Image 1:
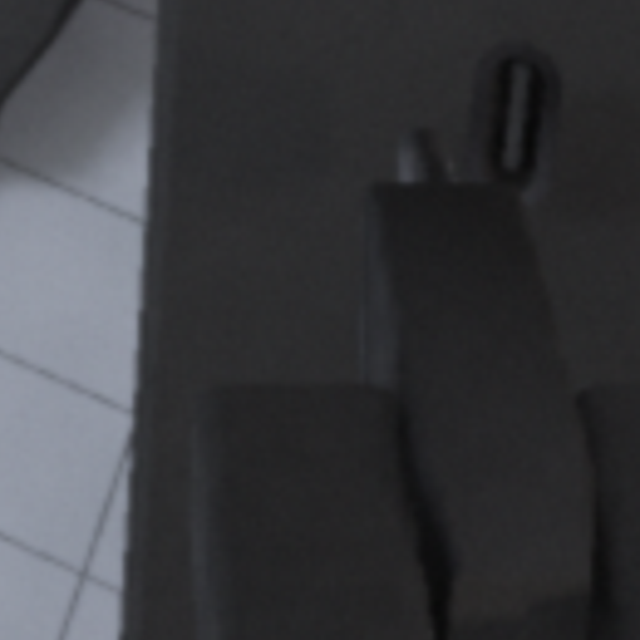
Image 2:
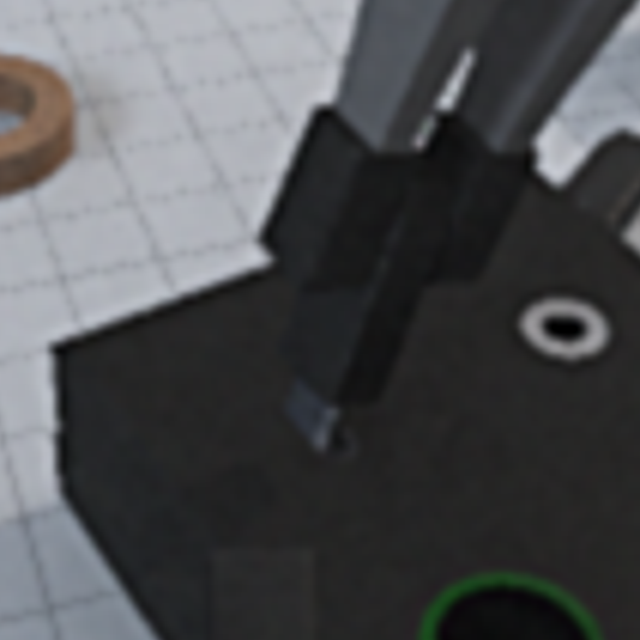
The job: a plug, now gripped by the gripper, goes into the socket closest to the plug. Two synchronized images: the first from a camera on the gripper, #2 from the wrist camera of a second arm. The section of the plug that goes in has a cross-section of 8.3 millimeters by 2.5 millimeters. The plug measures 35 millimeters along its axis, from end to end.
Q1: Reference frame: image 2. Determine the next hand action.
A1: Swing the plug's back end 17° left and 12° towards the camera, pivoting on its leading end. Shift the plug 1.9 mm right and 4.3 mm away from the camera. Then push it straight in.
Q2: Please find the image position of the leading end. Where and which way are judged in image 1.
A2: (419, 189)
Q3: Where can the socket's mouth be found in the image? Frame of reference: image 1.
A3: (513, 125)
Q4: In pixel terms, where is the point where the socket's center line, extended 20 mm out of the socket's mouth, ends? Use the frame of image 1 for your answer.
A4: (426, 335)
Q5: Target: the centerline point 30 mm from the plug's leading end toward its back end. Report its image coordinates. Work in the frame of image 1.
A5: (499, 567)
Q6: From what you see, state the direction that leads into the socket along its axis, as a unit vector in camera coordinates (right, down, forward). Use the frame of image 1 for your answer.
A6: [0.35, -0.38, 0.86]
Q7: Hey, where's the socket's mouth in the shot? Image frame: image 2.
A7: (324, 430)
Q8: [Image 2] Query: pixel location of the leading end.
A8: (307, 428)
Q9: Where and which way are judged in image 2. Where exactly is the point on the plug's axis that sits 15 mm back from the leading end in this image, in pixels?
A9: (349, 319)
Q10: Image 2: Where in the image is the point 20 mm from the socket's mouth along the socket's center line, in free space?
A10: (328, 299)
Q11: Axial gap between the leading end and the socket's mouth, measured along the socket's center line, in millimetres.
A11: 4.3 mm
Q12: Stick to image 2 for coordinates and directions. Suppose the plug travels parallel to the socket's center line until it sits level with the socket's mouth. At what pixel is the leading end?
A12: (307, 455)
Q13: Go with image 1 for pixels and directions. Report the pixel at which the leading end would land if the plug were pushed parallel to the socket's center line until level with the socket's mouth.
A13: (438, 147)
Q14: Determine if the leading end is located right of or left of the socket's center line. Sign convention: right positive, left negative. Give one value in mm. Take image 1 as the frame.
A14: -3.2
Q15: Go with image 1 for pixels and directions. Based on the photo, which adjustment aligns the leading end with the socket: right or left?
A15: right
